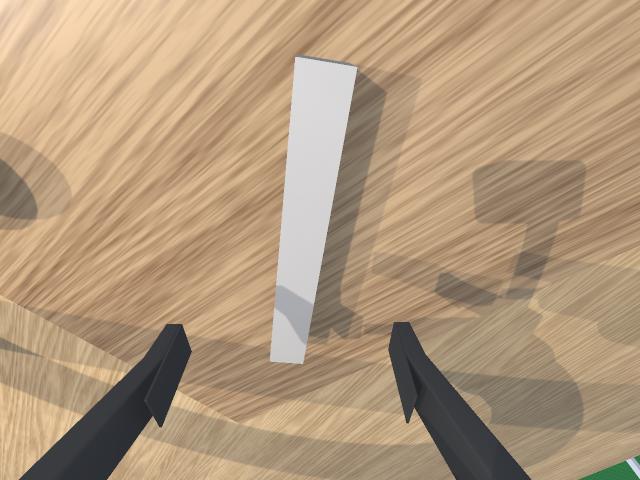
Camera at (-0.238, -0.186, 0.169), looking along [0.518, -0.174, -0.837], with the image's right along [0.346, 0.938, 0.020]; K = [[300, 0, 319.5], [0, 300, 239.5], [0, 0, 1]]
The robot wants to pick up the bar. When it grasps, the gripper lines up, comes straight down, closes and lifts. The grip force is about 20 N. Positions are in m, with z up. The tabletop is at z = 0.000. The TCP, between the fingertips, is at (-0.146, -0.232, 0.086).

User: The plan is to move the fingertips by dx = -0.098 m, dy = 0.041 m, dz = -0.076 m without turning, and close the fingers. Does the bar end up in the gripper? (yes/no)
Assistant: no
